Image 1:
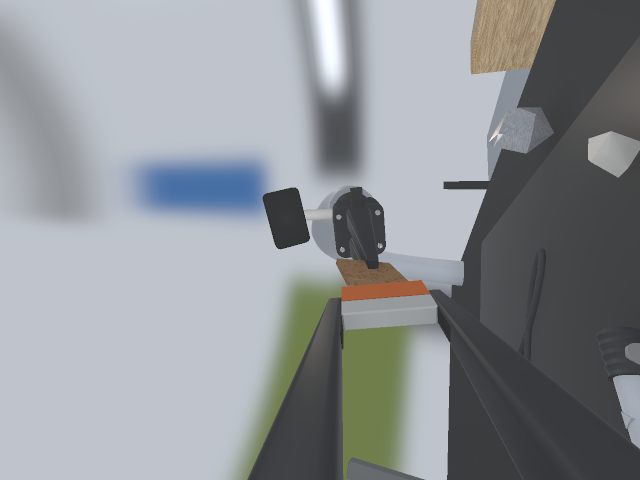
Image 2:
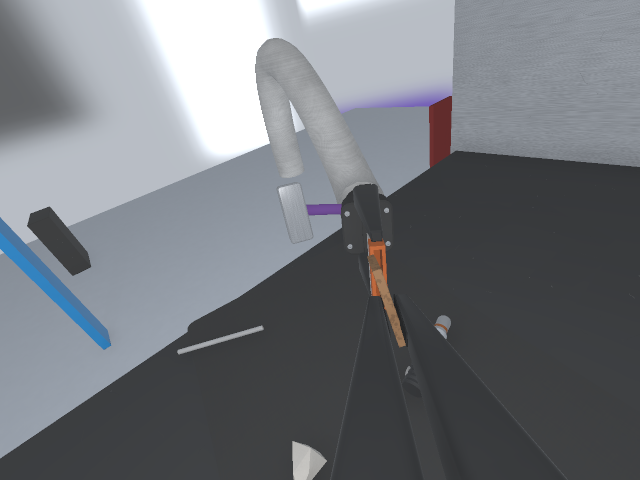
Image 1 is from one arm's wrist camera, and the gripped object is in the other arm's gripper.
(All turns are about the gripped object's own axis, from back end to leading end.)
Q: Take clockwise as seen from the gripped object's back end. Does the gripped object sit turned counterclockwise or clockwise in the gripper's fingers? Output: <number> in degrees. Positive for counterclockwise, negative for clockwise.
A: 14.7
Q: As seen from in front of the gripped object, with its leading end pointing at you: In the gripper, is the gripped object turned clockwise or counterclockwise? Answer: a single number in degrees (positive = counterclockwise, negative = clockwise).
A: -14.7
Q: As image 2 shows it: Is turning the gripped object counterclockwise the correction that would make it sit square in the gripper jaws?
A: No
